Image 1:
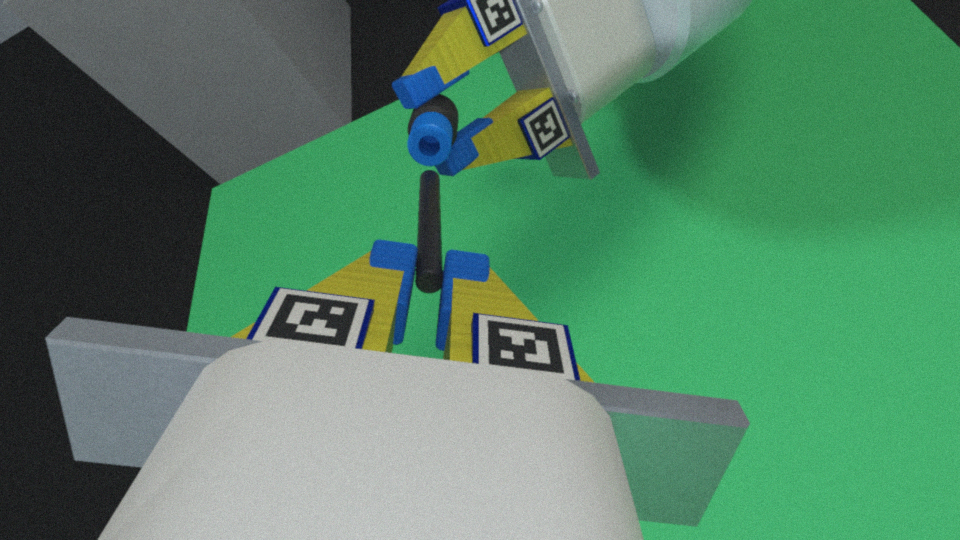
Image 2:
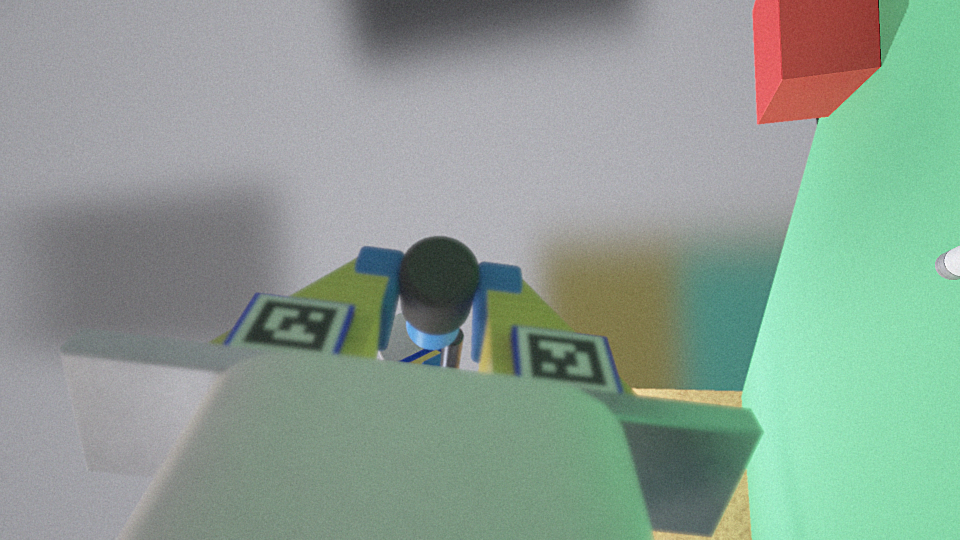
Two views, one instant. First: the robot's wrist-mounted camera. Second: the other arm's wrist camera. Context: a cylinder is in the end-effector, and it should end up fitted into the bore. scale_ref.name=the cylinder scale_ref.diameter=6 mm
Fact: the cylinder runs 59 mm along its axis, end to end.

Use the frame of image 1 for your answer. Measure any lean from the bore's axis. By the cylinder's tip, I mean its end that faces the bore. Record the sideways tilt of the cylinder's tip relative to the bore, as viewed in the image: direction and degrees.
Left, 4°

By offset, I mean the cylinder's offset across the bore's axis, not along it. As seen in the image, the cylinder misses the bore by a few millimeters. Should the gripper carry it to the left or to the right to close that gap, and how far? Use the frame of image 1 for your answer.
To the left, 2 mm

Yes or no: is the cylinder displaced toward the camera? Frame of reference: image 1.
No

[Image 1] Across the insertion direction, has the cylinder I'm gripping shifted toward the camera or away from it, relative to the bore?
It has shifted away from the camera.

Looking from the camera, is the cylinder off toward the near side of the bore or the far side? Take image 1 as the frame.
Far side
